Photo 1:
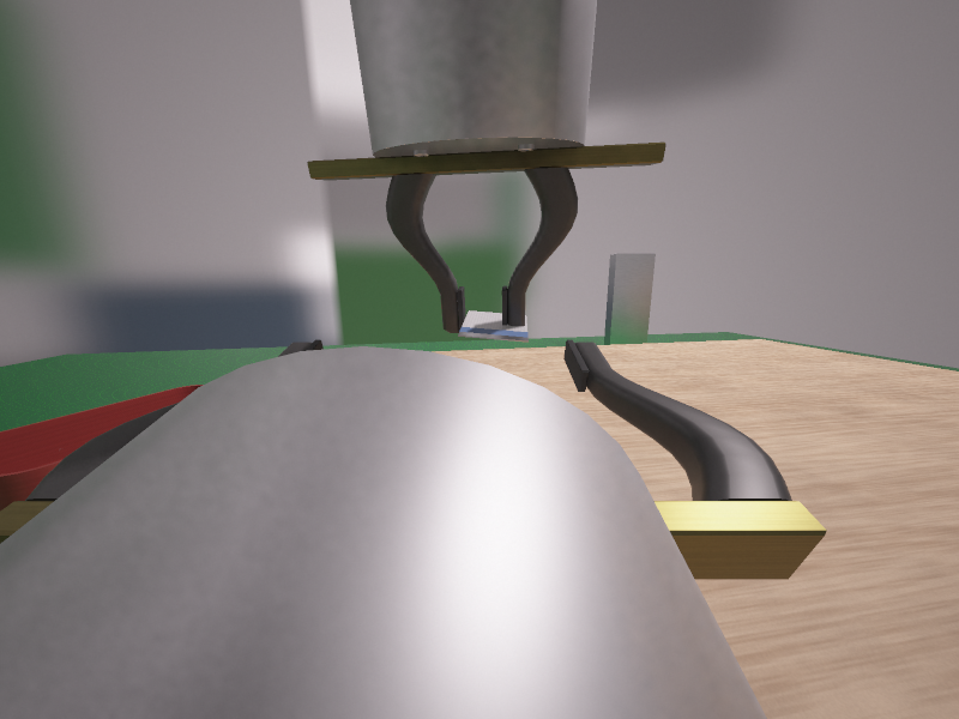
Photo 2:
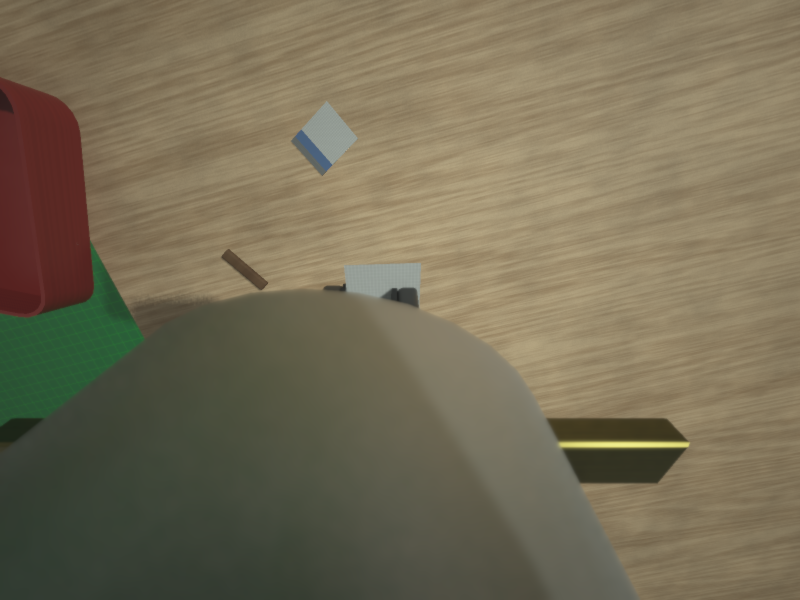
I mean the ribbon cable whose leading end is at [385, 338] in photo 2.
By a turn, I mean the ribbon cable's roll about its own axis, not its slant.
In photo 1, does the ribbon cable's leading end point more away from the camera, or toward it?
Toward
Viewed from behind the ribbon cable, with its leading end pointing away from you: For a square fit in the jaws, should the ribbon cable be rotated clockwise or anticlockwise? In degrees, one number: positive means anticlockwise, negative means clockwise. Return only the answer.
-5
